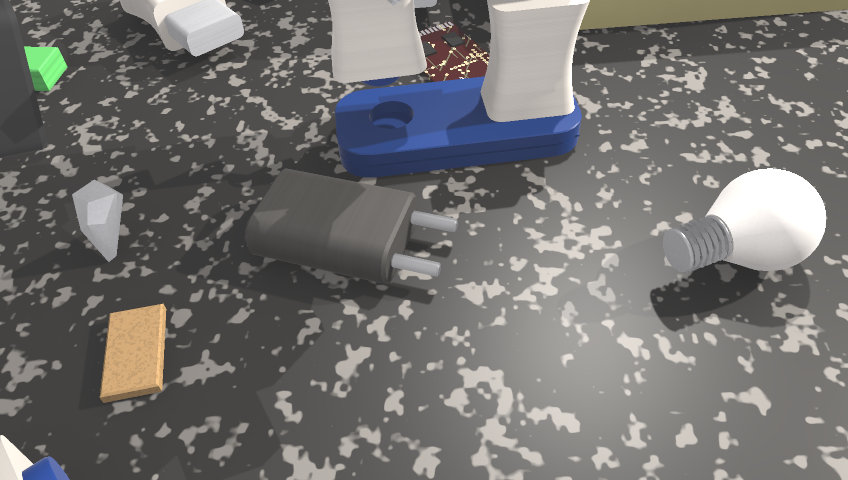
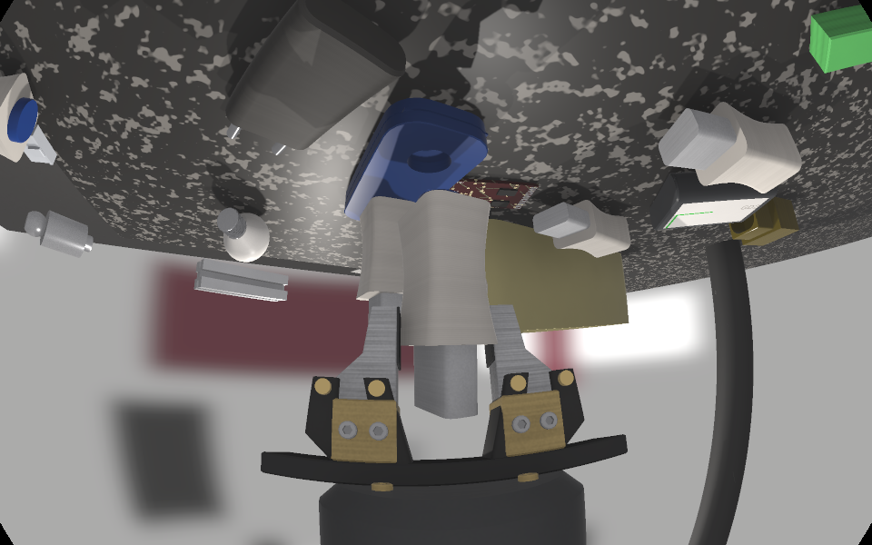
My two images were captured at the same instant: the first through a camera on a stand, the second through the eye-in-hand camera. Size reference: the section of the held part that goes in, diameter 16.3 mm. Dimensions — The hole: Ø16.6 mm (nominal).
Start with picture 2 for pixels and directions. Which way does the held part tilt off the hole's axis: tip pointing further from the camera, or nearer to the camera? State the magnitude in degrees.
1° further
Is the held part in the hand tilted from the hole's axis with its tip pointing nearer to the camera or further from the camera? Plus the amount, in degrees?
1° further
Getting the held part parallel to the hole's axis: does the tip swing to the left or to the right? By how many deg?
1° left
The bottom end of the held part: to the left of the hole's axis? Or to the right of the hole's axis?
right
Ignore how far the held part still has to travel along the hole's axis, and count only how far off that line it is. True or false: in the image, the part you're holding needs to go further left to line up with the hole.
True
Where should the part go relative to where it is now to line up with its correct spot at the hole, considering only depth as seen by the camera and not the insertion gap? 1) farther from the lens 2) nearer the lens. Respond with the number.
1
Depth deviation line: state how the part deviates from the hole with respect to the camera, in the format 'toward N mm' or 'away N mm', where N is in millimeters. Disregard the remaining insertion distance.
toward 1.0 mm
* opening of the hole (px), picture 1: [391, 114]
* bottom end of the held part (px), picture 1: [380, 73]
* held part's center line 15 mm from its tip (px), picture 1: [375, 35]
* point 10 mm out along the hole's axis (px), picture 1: [389, 92]
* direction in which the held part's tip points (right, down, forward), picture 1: [0.05, 0.65, 0.75]
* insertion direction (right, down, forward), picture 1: [0.04, 0.67, 0.74]
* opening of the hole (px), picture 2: [429, 162]
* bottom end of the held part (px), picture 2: [440, 199]
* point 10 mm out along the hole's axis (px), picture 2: [429, 185]
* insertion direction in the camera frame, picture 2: [-0.02, -0.98, 0.21]
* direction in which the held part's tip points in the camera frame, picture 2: [-0.01, -0.97, 0.24]
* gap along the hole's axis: 16.4 mm
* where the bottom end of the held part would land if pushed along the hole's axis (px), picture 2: [439, 160]
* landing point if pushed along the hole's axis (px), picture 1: [383, 110]
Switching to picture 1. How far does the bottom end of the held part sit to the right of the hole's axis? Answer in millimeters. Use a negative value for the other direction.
-2.7
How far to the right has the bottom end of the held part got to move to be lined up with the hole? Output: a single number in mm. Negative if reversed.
2.7
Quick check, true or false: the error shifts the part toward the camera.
False
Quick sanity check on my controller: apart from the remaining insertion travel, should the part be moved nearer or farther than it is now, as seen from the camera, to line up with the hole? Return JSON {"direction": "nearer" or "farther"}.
{"direction": "nearer"}
